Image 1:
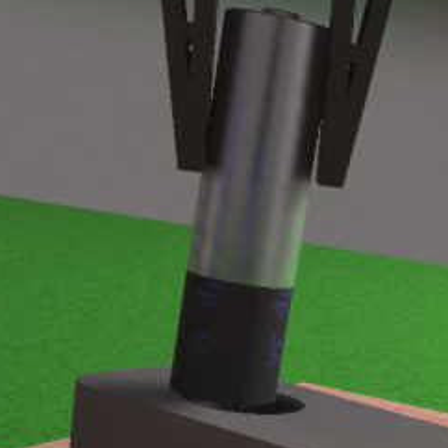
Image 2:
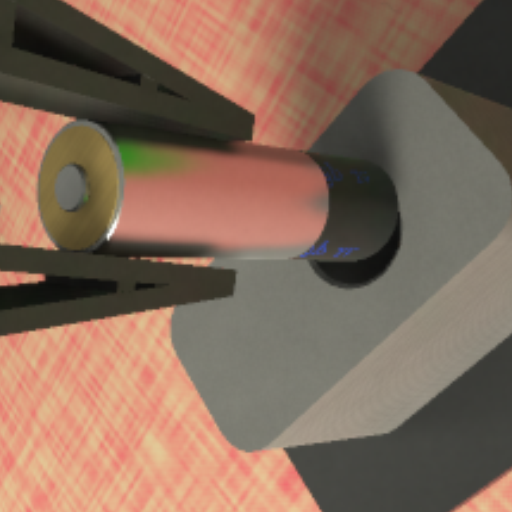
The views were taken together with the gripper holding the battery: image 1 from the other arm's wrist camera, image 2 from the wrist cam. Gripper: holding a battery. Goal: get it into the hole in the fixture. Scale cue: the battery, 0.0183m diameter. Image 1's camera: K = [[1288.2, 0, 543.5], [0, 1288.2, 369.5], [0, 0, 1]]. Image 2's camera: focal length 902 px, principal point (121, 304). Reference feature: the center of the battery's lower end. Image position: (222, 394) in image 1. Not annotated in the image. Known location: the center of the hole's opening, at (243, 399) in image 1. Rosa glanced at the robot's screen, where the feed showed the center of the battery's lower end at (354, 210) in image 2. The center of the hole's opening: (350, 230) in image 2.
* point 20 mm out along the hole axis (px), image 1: (256, 287)
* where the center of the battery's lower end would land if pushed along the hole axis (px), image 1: (222, 396)
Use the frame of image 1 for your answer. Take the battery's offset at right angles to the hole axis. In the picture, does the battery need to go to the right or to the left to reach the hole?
It needs to go to the right.
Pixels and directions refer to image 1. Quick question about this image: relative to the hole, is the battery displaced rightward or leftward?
It's displaced leftward.
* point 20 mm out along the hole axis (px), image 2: (282, 221)
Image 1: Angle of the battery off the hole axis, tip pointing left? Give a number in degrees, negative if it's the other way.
2.6
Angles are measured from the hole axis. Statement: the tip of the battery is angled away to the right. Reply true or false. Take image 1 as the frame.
false
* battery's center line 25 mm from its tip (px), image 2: (266, 203)
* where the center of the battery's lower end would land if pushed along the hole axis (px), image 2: (356, 210)
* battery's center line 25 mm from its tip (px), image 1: (244, 253)
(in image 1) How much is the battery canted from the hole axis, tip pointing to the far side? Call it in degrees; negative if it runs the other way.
-0.1
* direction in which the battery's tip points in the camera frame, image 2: [0.74, -0.03, 0.67]
